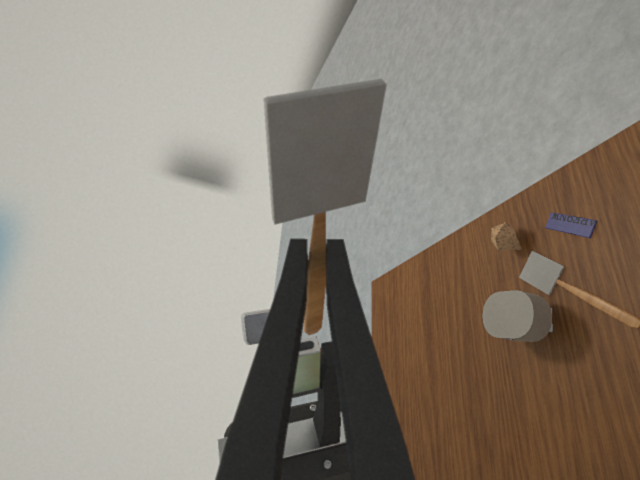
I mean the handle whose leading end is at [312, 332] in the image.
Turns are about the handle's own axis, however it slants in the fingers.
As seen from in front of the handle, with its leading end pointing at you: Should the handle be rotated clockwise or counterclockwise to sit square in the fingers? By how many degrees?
counterclockwise, 22 degrees
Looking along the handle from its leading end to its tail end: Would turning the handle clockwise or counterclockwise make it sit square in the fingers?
counterclockwise
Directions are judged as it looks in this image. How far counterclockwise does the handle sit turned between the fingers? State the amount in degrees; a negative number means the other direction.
22
